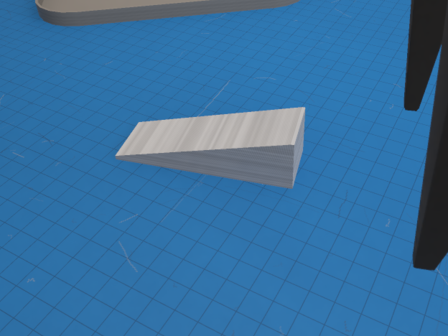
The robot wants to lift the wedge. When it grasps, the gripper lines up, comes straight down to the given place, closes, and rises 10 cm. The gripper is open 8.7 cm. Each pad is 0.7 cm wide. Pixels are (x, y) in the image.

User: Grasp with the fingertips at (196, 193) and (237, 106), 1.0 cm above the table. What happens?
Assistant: It's held firmly, and lifts cleanly.
